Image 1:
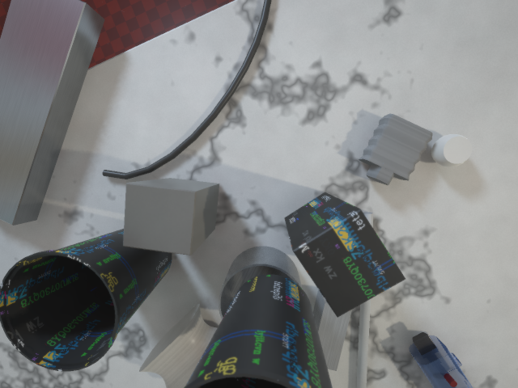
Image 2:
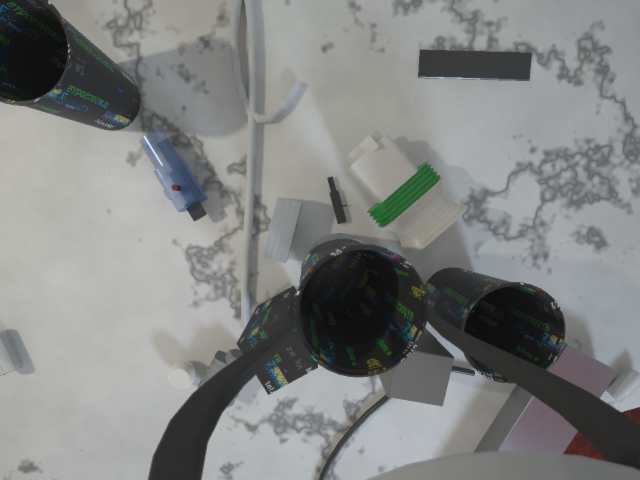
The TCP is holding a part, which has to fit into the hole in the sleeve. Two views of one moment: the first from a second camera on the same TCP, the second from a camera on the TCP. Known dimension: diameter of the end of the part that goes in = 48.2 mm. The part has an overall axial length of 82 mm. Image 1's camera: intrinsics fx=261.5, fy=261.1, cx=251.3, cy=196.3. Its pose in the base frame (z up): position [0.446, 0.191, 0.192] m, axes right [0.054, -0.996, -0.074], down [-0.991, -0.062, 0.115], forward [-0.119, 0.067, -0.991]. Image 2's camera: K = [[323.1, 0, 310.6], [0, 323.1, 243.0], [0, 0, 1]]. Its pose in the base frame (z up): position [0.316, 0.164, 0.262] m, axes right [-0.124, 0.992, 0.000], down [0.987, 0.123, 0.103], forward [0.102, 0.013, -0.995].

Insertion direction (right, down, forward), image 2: [0.00, -0.10, 0.99]
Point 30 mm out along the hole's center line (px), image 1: [259, 336]
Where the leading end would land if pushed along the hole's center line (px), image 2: [334, 273]
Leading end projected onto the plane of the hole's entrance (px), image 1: [271, 307]
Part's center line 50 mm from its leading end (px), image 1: [263, 378]
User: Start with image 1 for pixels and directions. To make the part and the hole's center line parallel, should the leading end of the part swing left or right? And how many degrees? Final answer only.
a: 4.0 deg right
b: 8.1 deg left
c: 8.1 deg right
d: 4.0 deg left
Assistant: d
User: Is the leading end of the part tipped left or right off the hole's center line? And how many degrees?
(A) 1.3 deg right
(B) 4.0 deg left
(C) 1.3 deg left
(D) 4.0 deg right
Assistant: D
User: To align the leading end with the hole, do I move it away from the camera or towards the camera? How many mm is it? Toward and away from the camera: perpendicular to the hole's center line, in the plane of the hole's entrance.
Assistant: Towards, 1 mm
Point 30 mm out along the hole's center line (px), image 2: [348, 284]
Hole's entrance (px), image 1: [261, 305]
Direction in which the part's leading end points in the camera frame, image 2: [-0.07, -0.10, 0.99]
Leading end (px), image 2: [334, 275]
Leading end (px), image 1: [271, 312]
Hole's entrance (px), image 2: [343, 275]
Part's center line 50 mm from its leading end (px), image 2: [348, 293]
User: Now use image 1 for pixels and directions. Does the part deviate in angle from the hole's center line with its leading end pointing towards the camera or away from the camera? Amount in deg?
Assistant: Towards, 0.5 deg
